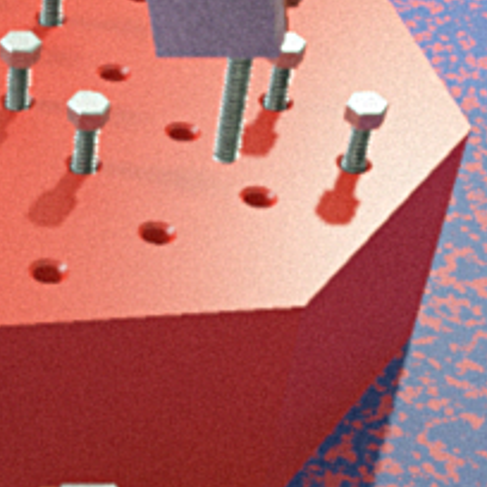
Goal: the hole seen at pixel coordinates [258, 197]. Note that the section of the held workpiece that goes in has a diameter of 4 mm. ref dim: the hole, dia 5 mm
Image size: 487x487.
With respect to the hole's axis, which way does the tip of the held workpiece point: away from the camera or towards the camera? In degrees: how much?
Away, 5 degrees

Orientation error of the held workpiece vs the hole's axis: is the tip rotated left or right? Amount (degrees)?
0 degrees

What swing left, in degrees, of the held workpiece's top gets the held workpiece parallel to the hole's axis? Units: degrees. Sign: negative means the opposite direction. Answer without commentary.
0

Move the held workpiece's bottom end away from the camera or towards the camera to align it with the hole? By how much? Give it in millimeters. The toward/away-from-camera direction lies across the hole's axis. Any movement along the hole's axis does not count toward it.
Away, 14.0 mm

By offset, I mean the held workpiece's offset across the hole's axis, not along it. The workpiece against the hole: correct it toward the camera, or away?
away

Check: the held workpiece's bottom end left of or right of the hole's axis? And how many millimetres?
Left, 6.3 mm

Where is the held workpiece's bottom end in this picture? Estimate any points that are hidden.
(225, 157)

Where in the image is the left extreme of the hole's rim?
(243, 194)

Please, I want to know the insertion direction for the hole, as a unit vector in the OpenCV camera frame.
[-0.05, 0.76, 0.65]

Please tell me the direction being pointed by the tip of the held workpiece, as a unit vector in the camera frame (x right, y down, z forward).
[-0.03, 0.71, 0.71]

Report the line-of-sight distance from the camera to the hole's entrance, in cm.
27.4 cm

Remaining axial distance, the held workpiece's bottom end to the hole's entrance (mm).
16.3 mm

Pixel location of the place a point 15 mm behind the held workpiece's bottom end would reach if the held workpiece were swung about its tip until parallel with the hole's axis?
(239, 74)

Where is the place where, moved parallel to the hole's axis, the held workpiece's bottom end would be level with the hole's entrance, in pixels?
(211, 240)
